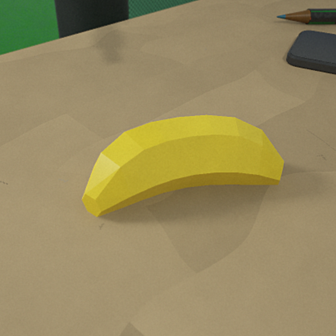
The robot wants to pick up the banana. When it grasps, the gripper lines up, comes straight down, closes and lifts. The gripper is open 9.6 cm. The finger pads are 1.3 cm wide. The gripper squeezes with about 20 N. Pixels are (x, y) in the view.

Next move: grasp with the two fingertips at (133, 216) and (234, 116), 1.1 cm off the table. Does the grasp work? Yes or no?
Yes
